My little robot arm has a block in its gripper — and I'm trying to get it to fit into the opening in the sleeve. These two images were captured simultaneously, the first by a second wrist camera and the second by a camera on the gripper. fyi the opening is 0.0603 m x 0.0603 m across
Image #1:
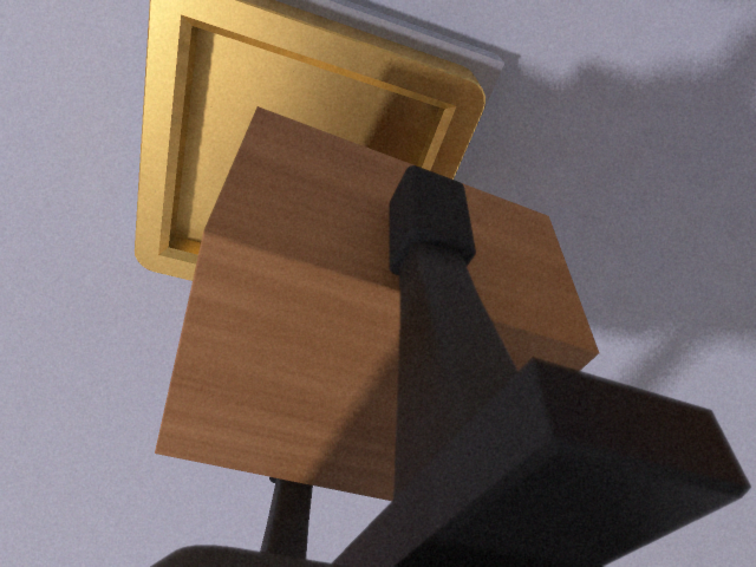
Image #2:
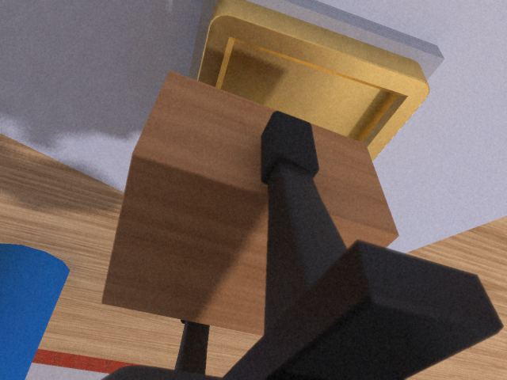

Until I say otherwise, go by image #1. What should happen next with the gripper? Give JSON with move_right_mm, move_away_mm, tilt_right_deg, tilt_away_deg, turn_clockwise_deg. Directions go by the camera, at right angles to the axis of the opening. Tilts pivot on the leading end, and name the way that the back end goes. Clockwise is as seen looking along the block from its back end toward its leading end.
{"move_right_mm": -17.8, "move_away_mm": -3.4, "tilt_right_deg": 1, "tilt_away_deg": -8, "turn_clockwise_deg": -4}
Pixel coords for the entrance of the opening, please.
(294, 186)
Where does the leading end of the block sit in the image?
(358, 273)
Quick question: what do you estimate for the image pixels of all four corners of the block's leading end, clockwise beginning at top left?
(257, 105), (548, 215), (421, 378), (202, 320)
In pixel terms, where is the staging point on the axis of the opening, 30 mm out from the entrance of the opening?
(278, 247)
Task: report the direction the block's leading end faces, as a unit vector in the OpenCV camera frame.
[0.02, -0.68, 0.73]
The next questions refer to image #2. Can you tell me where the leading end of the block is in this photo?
(237, 182)
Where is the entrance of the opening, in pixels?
(287, 136)
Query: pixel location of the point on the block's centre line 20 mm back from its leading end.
(234, 228)
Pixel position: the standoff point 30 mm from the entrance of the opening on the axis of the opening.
(287, 195)
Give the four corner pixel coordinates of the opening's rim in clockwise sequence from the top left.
(233, 44), (399, 98), (322, 197), (198, 166)
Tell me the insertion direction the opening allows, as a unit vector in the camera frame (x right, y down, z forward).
[0.05, -0.77, 0.63]
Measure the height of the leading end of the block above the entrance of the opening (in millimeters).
30.3
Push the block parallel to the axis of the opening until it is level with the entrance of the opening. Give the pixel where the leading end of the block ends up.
(244, 122)
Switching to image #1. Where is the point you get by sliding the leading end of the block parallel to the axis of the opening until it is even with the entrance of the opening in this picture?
(359, 209)
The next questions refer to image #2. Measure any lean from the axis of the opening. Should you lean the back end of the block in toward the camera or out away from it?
away
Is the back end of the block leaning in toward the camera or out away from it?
toward
